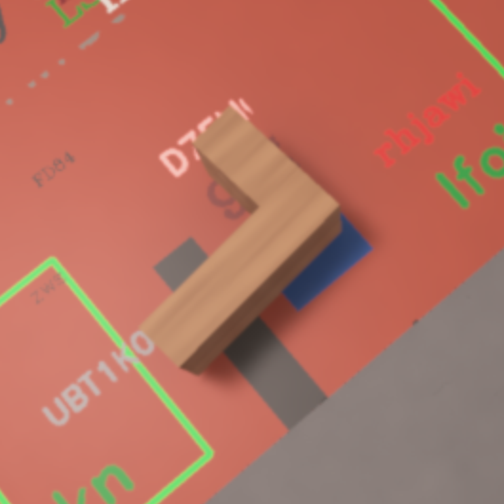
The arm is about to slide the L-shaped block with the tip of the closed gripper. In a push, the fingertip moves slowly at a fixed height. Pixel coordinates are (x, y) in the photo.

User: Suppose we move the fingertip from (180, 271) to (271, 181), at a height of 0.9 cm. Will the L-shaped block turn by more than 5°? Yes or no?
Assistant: Yes
